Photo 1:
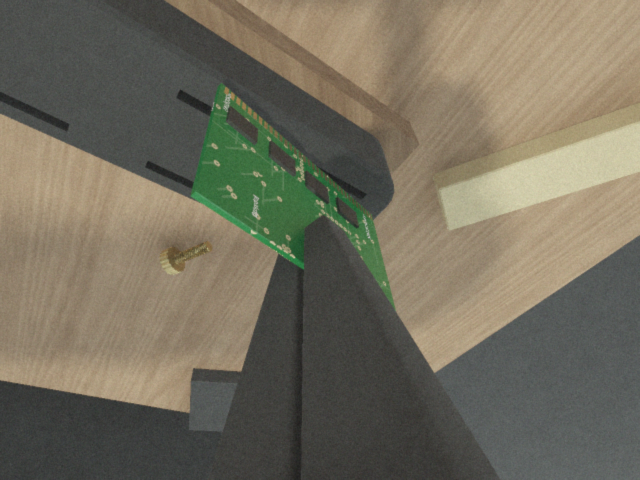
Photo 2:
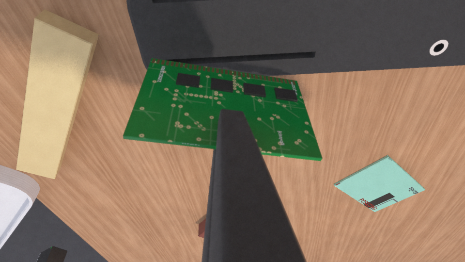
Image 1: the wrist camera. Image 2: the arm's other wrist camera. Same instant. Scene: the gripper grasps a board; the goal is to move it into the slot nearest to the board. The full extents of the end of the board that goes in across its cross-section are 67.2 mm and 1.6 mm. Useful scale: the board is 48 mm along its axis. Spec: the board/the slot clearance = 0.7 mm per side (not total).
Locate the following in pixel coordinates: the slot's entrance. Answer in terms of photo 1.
(281, 151)
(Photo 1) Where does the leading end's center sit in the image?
(305, 159)
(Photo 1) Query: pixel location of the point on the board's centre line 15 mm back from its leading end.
(308, 188)
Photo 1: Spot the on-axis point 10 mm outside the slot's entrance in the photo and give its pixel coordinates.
(281, 168)
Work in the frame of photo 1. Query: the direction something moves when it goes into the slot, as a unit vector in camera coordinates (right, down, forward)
[-0.05, -0.70, 0.71]
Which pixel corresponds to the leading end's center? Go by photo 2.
(226, 71)
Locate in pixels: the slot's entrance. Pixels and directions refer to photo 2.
(240, 58)
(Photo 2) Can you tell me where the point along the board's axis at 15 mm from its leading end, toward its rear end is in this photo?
(227, 90)
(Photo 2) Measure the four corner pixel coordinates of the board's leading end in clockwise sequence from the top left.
(154, 58), (294, 80), (293, 82), (154, 61)
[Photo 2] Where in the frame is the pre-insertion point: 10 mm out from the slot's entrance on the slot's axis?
(242, 70)
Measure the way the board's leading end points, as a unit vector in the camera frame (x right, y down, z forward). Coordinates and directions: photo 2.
[-0.02, -0.70, 0.72]
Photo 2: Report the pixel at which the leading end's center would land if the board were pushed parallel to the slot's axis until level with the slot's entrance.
(226, 66)
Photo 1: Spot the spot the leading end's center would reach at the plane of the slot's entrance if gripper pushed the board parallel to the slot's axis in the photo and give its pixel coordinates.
(305, 152)
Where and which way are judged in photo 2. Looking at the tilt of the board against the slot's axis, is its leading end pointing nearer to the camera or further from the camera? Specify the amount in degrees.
0°
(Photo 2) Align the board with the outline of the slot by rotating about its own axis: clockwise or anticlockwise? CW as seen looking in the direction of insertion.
anticlockwise
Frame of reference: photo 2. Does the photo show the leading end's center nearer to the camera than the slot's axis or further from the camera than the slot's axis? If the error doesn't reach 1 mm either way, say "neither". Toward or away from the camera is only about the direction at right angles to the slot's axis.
further
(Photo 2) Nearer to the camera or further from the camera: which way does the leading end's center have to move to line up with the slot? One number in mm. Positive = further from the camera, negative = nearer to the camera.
-3
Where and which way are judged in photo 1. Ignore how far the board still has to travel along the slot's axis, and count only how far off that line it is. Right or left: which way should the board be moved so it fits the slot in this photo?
left
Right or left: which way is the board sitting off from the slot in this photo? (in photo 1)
right
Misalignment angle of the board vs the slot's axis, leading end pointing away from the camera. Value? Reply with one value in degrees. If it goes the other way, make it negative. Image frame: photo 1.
-1
